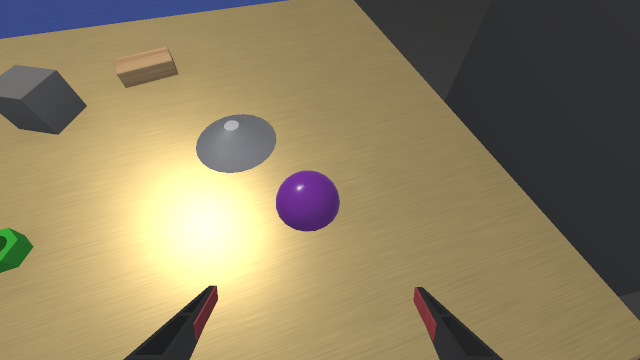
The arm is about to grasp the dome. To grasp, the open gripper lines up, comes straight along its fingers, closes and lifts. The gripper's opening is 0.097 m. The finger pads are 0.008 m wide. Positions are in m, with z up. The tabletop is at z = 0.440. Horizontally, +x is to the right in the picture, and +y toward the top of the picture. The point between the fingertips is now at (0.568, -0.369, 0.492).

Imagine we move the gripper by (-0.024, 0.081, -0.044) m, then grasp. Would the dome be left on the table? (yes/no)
no

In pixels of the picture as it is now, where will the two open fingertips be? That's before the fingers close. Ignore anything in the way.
(225, 196) and (348, 198)

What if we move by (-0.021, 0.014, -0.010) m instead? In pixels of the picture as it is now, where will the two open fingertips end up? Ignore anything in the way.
(190, 269) and (366, 270)

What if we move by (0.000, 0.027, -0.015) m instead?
(234, 250) and (397, 251)

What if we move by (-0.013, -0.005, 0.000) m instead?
(187, 304) and (388, 305)

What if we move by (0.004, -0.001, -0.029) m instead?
(239, 306) and (407, 307)

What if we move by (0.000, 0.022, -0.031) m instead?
(239, 268) and (392, 269)

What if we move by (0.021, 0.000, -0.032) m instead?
(270, 305) and (433, 306)
